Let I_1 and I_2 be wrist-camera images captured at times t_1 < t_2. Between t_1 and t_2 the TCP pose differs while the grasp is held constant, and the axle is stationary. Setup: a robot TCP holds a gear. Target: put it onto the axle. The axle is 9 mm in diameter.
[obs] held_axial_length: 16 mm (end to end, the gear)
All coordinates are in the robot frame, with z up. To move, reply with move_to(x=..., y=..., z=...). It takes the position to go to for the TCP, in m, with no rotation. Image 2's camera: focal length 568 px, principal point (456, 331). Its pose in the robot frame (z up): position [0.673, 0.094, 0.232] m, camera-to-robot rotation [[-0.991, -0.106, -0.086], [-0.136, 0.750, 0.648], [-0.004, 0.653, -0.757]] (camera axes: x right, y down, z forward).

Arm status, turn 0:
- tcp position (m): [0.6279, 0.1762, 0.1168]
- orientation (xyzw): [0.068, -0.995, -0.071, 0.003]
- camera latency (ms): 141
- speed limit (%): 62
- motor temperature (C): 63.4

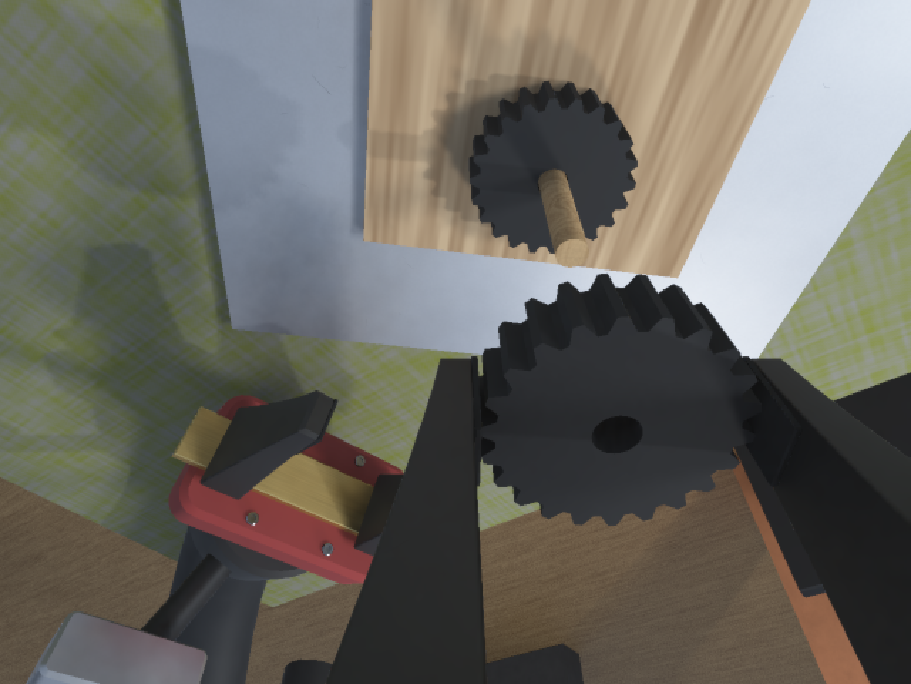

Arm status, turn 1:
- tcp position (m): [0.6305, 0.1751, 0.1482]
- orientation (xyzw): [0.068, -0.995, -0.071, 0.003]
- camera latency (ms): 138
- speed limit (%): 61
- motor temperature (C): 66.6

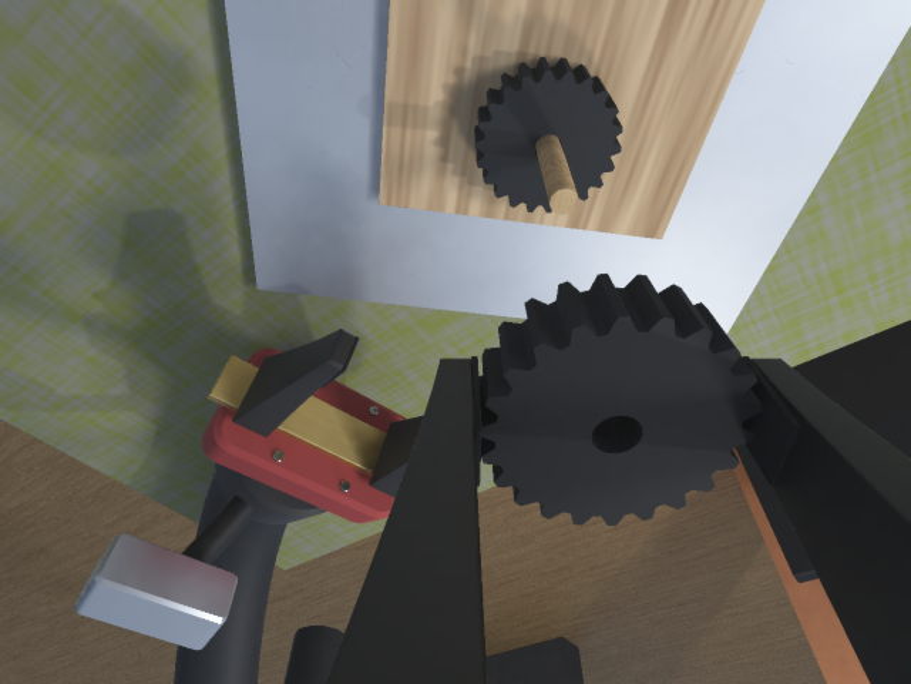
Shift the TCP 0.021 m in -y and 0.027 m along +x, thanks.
move_to(x=0.6575, y=0.1541, z=0.1482)
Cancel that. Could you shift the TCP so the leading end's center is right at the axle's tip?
move_to(x=0.6289, y=0.1706, z=0.0740)
